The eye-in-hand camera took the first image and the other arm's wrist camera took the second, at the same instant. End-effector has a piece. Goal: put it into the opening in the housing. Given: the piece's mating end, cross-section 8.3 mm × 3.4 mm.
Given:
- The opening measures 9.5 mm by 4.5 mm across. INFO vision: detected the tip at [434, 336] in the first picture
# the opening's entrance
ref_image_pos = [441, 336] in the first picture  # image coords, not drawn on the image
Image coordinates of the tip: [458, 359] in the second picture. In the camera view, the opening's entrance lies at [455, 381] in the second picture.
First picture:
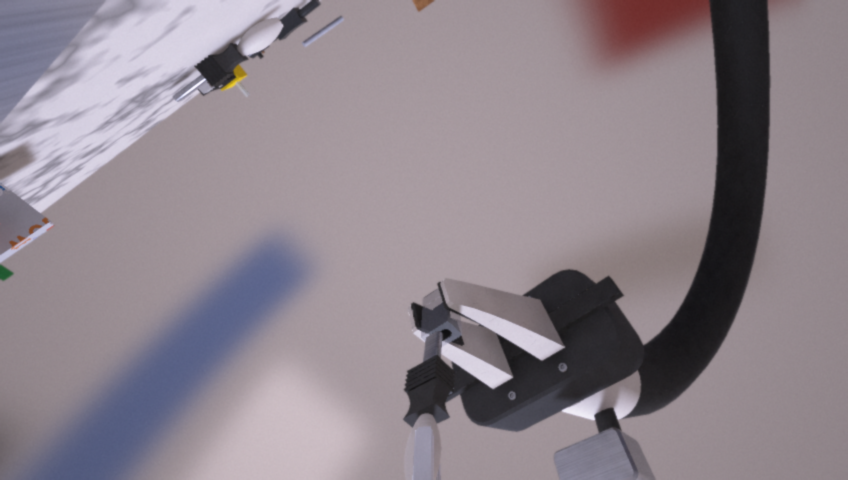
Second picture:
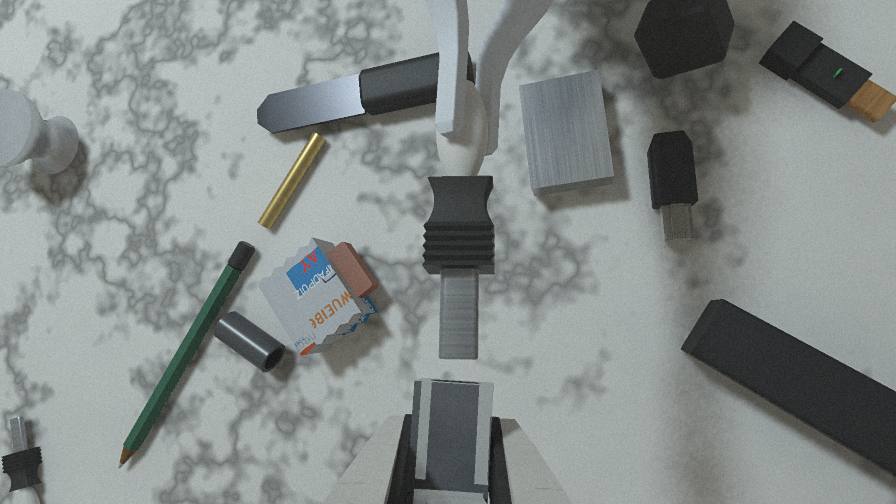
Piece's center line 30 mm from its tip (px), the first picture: [428, 395]
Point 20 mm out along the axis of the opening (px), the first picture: [442, 372]
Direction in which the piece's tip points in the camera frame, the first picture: [0.09, -0.48, 0.87]
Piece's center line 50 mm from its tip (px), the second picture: [462, 137]
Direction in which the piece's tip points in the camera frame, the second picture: [-0.02, 0.98, -0.21]
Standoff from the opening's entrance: 4.2 mm
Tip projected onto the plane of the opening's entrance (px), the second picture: [457, 380]
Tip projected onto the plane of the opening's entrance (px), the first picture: [434, 329]
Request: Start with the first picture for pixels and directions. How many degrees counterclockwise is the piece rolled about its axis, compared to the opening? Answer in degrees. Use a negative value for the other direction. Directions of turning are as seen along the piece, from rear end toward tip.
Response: 0
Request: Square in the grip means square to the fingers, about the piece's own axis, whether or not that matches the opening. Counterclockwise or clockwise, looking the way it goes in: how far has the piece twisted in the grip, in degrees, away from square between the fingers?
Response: counterclockwise, 31 degrees
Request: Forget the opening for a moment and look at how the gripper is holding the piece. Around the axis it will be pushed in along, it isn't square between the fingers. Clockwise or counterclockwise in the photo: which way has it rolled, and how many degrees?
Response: counterclockwise, 31 degrees
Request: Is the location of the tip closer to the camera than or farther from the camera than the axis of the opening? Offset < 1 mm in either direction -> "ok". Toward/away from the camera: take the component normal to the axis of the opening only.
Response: Closer
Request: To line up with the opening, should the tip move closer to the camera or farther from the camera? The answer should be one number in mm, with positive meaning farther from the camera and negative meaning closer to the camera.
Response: 3.8
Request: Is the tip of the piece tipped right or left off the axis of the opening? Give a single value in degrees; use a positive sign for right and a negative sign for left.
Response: 4
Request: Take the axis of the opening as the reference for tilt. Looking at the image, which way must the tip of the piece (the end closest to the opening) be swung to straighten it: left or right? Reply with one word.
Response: left
